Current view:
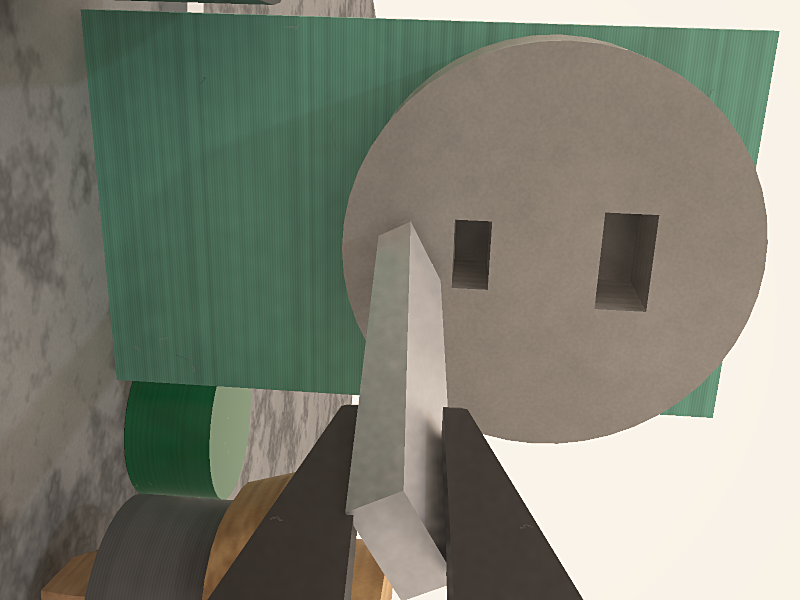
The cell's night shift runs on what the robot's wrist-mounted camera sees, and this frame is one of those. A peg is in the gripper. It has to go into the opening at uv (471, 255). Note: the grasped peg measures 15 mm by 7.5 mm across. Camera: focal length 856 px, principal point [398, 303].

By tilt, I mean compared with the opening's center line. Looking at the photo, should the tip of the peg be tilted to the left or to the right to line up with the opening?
To the right.
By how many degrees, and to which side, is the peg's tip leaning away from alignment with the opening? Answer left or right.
4 degrees, left
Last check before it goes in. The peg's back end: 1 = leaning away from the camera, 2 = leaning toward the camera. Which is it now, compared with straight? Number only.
1
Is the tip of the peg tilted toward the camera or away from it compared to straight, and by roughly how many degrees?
Toward the camera, 4°
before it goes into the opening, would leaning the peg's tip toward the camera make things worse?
yes
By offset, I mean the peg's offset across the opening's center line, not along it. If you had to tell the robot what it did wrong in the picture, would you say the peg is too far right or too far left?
I'd say it's too far left.
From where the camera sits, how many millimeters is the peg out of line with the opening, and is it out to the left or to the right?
12.9 mm, to the left
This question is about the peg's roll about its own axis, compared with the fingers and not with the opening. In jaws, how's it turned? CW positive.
-27°
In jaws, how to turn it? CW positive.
+27°
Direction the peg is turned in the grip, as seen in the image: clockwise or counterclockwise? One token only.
counterclockwise
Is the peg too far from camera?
Yes
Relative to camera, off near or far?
Far
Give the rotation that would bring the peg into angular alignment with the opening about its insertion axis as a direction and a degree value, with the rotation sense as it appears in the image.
clockwise 27 deg
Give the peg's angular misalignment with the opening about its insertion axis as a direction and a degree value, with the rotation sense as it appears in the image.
anticlockwise 27 deg
